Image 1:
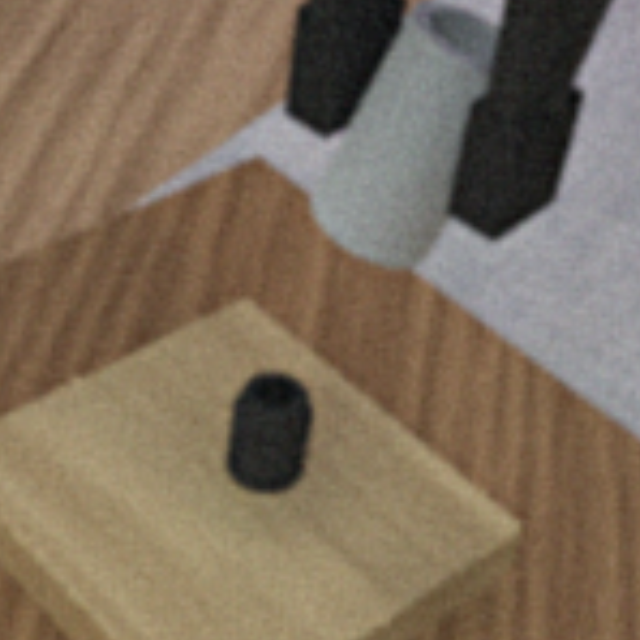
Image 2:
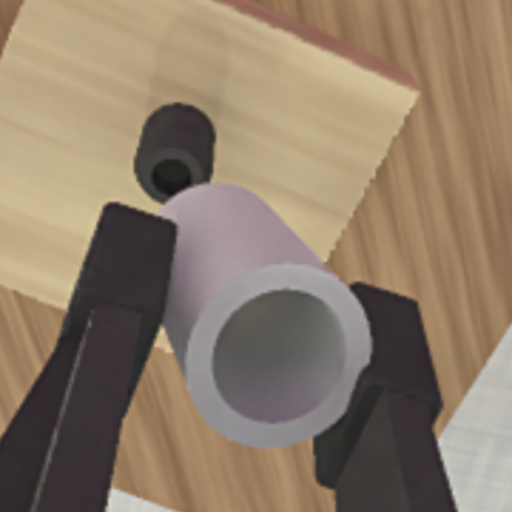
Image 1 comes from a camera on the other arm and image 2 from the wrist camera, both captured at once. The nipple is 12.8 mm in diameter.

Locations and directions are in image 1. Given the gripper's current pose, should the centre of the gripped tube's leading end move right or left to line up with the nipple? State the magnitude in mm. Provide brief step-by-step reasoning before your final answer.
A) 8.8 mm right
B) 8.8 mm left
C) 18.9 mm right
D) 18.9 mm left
Leading end at (368, 226), nipple at (276, 393)
Gap along the axis ≈ 32.2 mm
Pushed straight on, it lands at (334, 392)
Its miss has a component of 57.4 px right
Scale that way ≈ 6.56 px/mm
Offset = 57.4 / 6.56 = 8.8 mm
Answer: B

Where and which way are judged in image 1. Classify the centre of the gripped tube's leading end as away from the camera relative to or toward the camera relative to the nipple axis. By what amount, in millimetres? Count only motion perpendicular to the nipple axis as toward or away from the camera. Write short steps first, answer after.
Image 1: leading end at (368, 226), nipple at (276, 393)
Image 2: leading end at (213, 253), nipple at (171, 177)
Let g be the gap along the axis, d the offset away from image 1's camera, and s the offset to the right in image 1
s ≈ 8.7 mm
In image 1 it looks 25.0 mm out along the axis: 0.73 g + 0.69 d - 0.02 s = 25.0
In image 2 it looks 8.4 mm out along the axis: 0.43 g - 0.81 d - 0.39 s = 8.4
Solving: g = 32.1 mm, d = 2.5 mm
Answer: Away, 2.5 mm

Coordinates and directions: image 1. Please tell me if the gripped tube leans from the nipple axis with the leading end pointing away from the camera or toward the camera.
Toward

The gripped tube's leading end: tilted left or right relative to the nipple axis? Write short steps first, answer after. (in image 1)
Leading end at (368, 226)
30 mm back along its center line: (472, 46)
If it were straight, that would be at (407, 39)
The difference has a component of 66.8 px right
At about 7.91 px/mm, that's 66.8 / 7.91 = 8.4 mm
Its back end leans asin(8.4 / 30) = 16° that way, so its leading end points left
Answer: Left
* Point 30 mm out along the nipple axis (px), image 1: (302, 239)
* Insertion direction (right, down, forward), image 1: [-0.09, 0.74, 0.67]
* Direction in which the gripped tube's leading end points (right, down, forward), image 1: [-0.38, 0.73, 0.57]
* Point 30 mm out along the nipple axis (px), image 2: (153, 278)
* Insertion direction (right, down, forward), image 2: [0.00, -0.31, 0.95]
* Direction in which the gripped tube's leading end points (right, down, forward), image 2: [-0.25, -0.12, 0.96]
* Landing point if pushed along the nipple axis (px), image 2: (221, 149)
